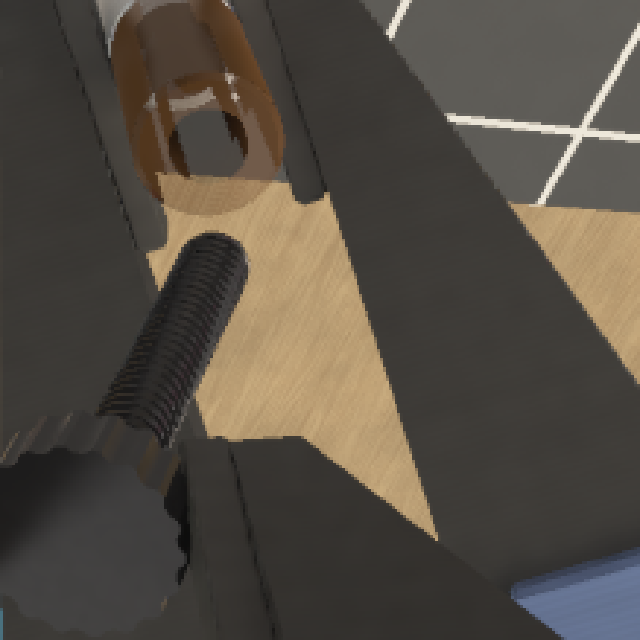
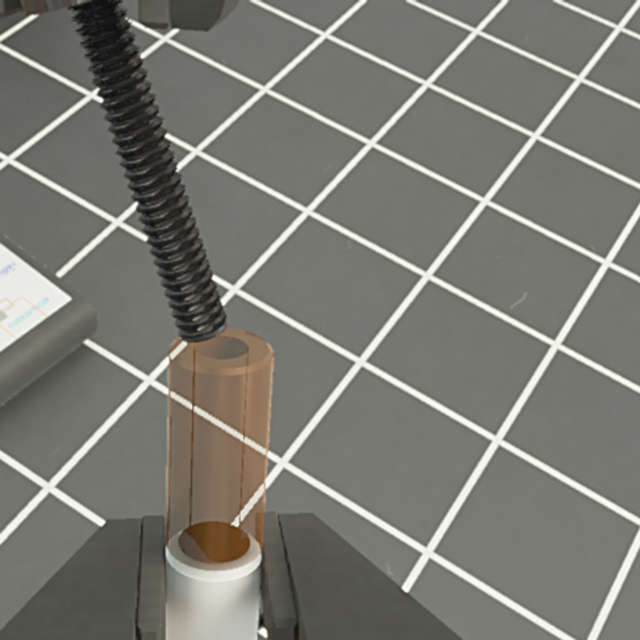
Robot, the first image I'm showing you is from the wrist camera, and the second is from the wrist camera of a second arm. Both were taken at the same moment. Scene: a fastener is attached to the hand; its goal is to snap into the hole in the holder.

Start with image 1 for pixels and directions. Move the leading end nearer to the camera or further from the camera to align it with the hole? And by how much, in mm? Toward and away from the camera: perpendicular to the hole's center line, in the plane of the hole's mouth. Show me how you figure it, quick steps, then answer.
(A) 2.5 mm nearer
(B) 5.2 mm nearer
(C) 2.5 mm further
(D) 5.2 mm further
Image 1: leading end at [216, 262], hole at [208, 146]
Image 2: leading end at [204, 331], hole at [221, 347]
Let g be the gap along the axis, d the offset away from image 1's camera, and s the offset to the right in image 1
s ≈ -1.4 mm
In image 1 it looks 6.1 mm out along the axis: 0.33 g + 0.94 d + 0.02 s = 6.1
In image 2 it looks 1.1 mm out along the axis: 0.9 g - 0.43 d + 0.01 s = 1.1
Solving: g = 3.7 mm, d = 5.2 mm
Answer: B
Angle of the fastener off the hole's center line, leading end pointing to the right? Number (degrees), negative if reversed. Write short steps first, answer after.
Leading end at [216, 262]
20 mm back along its center line: [126, 443]
If it were straight, that would be at [261, 420]
The difference has a component of 136.1 px to the left
At about 21.53 px/mm, that's 136.1 / 21.53 = 6.3 mm
Its rear end leans asin(6.3 / 20) = 18° that way, so its leading end points to the right
Answer: 18
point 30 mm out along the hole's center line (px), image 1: [279, 368]
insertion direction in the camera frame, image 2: [-0.03, 0.91, 0.42]
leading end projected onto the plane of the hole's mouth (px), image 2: [203, 376]
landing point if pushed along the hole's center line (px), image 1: [209, 237]
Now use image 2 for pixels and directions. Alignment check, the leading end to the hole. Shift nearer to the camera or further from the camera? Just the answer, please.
further
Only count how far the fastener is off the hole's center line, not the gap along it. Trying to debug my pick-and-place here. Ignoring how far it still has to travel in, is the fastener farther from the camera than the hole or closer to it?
Closer
